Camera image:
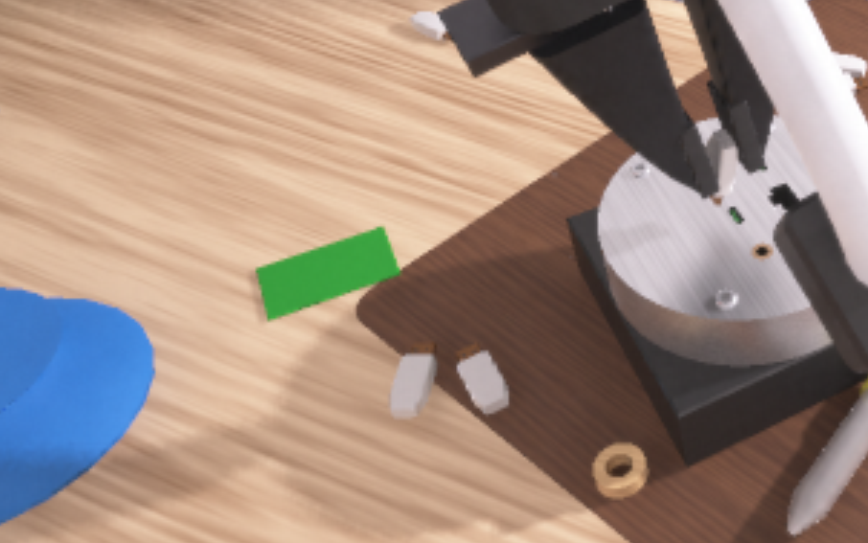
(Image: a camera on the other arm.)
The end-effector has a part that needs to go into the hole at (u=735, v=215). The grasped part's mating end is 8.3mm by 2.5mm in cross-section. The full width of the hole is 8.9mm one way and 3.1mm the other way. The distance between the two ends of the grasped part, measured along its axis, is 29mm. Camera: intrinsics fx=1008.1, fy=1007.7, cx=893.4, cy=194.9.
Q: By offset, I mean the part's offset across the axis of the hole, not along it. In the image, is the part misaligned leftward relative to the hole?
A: Yes
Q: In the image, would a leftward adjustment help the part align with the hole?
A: No
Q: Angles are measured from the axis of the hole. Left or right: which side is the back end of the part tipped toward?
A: Right
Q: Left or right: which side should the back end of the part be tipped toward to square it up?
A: Left
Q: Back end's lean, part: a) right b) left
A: a
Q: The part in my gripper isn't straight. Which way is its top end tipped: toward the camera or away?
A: Toward the camera.
